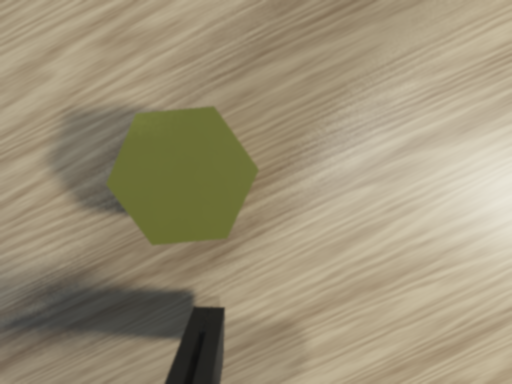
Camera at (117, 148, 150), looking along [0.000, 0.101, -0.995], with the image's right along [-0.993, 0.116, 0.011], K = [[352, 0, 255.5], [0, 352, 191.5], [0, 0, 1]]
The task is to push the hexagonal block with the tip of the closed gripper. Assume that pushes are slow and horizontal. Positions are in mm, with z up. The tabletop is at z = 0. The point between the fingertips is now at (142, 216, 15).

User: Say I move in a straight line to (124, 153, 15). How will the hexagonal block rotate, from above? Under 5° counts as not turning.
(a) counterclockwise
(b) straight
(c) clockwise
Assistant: a
